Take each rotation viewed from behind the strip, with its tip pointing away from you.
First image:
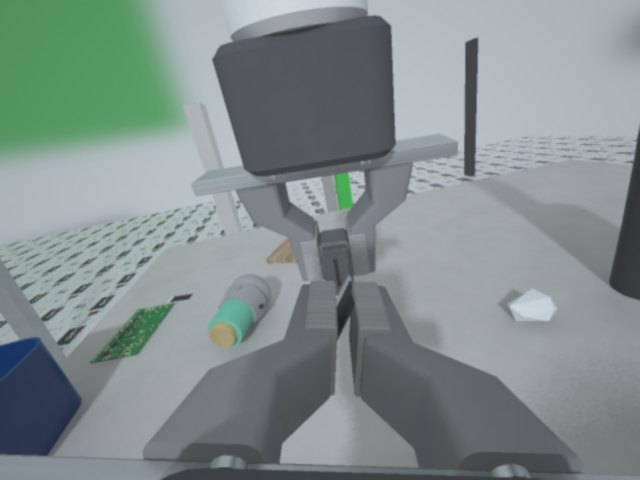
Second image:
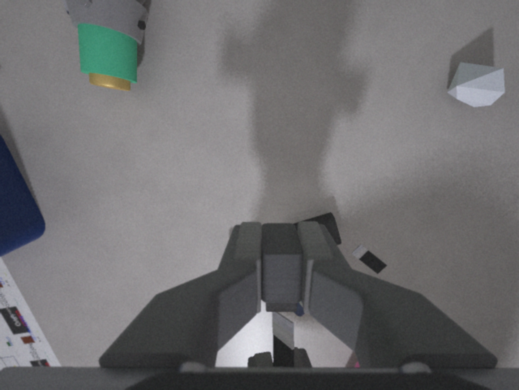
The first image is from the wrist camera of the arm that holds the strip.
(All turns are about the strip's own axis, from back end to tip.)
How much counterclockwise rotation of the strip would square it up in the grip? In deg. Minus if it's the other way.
24.2
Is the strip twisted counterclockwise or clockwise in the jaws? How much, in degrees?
clockwise, 24.2°
